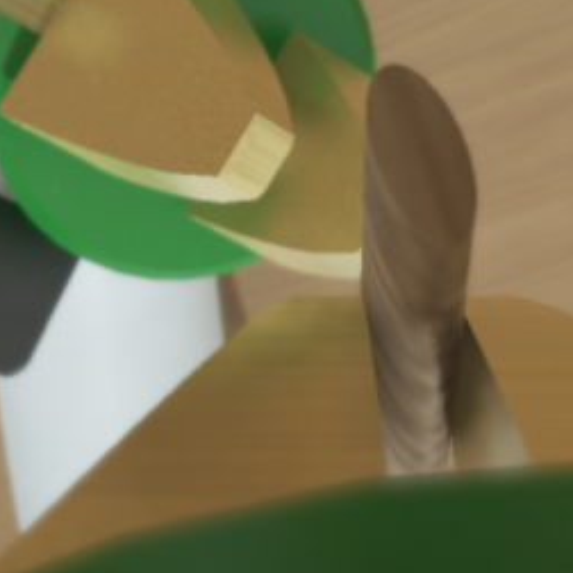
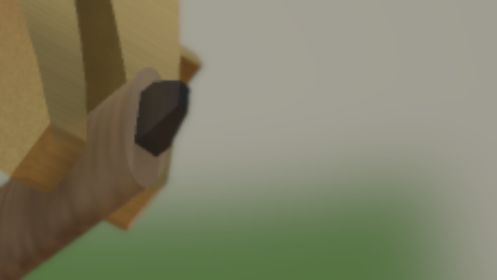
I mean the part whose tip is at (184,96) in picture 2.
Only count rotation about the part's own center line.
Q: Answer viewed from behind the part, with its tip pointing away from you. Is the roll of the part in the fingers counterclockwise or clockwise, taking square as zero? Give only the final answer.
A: Counterclockwise

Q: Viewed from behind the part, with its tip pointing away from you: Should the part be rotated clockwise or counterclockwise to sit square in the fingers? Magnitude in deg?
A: Clockwise, 9 deg

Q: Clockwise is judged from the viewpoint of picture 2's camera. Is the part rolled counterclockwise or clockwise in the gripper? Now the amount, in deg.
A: Clockwise, 9 deg
